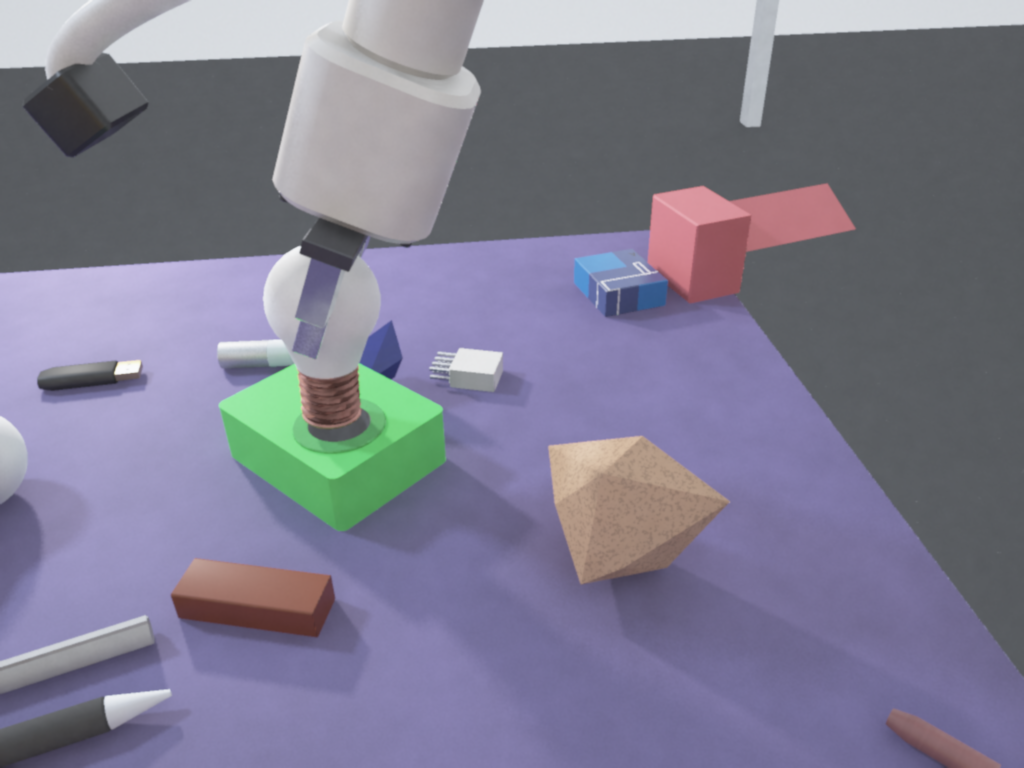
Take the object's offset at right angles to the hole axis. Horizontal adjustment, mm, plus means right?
2.5 mm

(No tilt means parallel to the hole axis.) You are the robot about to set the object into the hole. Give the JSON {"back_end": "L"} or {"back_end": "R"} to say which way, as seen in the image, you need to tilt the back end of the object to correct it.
{"back_end": "L"}
